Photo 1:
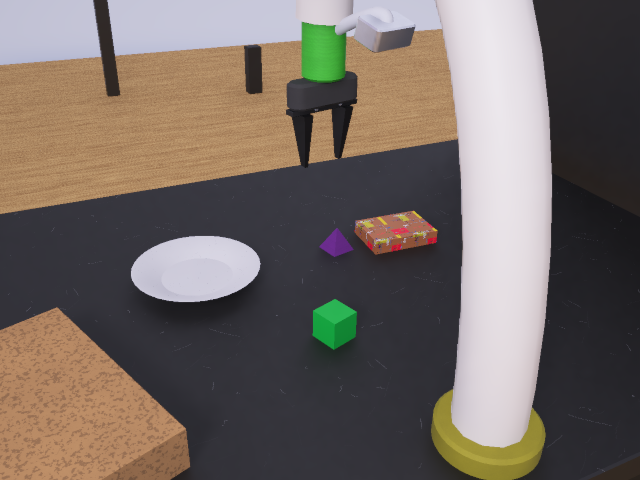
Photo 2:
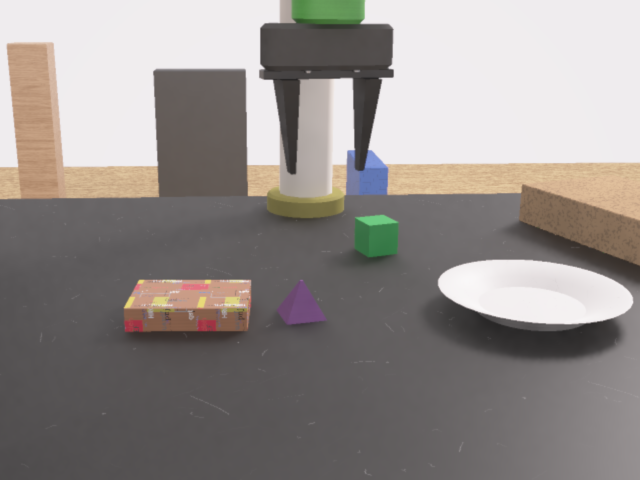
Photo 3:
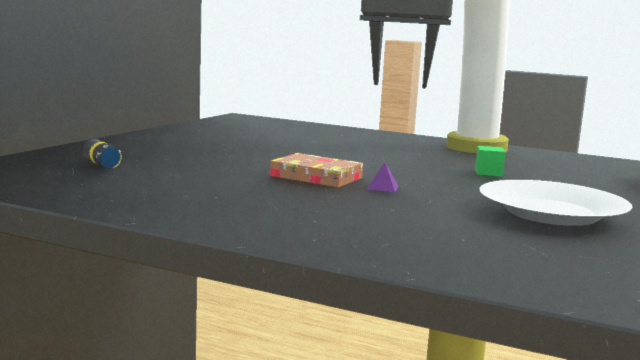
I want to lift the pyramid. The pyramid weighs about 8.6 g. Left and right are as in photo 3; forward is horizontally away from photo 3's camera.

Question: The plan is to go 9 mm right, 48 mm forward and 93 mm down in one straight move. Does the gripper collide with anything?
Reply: No
